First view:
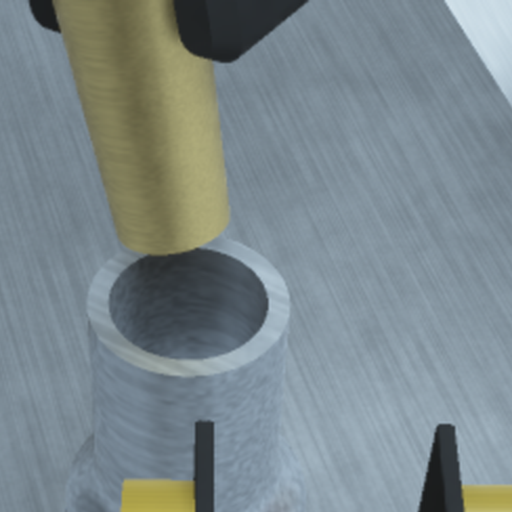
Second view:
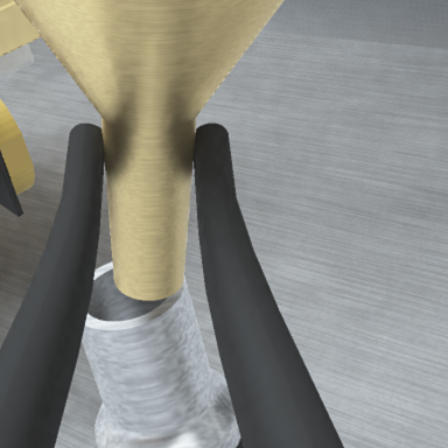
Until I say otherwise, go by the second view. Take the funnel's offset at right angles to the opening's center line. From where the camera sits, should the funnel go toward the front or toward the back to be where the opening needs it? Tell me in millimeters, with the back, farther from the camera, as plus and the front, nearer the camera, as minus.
+4.7 mm

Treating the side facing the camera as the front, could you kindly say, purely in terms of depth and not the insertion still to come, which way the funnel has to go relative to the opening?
Toward the back

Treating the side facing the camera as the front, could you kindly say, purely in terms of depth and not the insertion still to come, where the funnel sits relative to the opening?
In front of it

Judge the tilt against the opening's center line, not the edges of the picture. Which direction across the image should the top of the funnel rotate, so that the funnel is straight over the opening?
Left

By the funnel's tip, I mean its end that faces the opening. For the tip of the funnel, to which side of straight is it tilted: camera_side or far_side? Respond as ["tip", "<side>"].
["tip", "far_side"]

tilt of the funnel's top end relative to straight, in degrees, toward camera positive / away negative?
+5°

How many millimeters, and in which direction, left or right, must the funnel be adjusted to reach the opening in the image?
3.7 mm, left
